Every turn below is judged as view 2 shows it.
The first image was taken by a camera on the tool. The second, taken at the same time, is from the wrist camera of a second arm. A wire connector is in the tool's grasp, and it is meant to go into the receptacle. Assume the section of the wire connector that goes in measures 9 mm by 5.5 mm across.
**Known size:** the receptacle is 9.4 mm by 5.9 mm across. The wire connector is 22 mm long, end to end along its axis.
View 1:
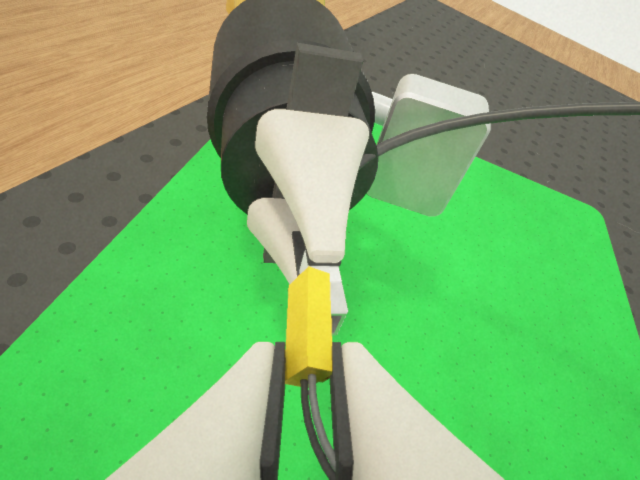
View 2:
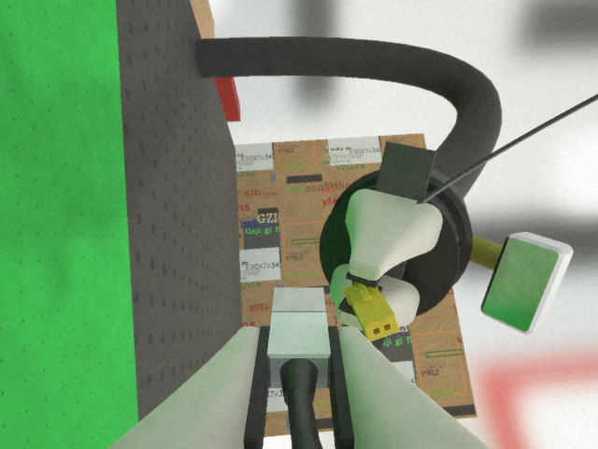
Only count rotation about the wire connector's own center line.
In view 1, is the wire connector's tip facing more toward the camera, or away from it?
Away
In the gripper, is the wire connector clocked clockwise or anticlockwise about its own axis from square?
Anticlockwise
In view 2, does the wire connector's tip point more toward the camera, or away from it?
Toward
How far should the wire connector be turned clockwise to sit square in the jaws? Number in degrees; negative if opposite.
29
